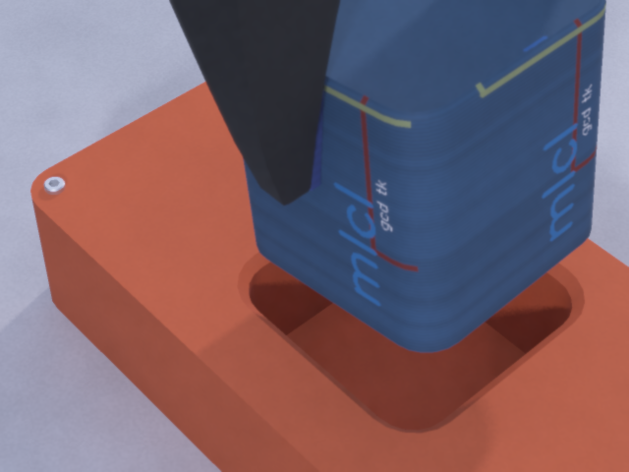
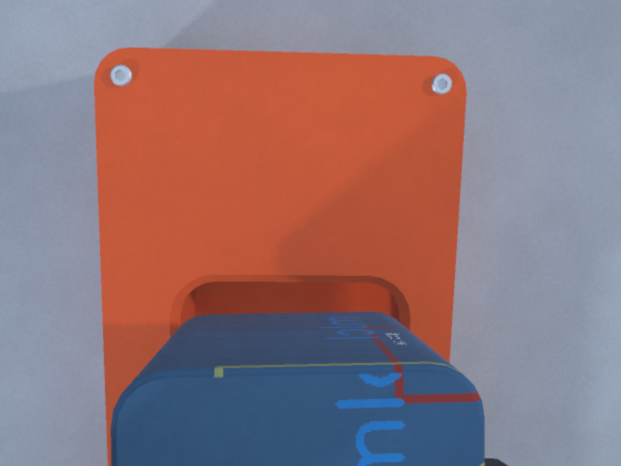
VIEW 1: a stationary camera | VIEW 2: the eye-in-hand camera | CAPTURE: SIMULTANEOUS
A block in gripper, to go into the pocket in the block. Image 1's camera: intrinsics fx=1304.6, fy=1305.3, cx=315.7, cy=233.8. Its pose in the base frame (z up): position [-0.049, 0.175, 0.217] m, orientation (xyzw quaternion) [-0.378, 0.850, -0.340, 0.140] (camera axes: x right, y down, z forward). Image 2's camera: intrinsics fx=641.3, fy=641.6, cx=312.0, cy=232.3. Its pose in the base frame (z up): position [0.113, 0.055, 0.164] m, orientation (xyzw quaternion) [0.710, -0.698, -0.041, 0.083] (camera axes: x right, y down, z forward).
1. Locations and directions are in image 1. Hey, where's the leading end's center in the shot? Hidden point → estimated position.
(422, 236)
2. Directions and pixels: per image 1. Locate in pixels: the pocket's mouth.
(410, 288)
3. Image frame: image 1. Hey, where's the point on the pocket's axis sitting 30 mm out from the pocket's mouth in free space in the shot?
(423, 173)
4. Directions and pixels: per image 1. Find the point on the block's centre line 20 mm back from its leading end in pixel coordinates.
(418, 146)
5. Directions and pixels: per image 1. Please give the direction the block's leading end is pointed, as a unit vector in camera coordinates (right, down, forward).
[0.09, 0.76, 0.64]
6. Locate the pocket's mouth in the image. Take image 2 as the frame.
(290, 389)
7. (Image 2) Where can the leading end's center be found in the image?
(291, 429)
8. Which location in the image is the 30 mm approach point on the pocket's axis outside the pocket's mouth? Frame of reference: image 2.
(294, 461)
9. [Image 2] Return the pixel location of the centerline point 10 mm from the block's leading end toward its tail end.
(293, 447)
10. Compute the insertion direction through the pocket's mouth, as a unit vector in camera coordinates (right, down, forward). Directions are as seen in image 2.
[-0.06, -0.18, 0.98]
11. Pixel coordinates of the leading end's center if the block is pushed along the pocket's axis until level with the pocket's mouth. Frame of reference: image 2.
(289, 395)
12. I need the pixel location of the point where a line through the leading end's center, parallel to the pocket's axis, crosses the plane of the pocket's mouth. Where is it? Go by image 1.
(415, 293)
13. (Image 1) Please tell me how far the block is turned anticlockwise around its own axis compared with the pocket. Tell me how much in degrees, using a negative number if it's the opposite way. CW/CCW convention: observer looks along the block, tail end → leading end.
1
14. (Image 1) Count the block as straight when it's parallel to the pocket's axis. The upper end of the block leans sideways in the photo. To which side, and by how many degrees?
Left, 7°
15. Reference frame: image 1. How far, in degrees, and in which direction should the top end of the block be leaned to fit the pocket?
7° to the right
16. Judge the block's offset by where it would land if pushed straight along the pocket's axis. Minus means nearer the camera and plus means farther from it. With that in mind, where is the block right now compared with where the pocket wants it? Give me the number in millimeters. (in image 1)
-1.0 mm
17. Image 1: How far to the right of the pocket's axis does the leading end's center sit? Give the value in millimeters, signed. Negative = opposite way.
1.0
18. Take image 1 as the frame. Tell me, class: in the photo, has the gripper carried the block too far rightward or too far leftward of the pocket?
It has carried it too far rightward.
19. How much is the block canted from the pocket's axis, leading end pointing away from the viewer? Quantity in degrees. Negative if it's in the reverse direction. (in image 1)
-6
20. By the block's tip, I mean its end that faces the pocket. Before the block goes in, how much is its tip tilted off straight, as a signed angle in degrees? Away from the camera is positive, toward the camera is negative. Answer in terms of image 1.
-6°
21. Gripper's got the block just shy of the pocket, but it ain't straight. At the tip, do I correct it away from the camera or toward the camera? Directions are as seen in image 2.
Toward
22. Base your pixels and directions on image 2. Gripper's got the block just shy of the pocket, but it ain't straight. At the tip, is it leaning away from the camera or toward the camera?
Away
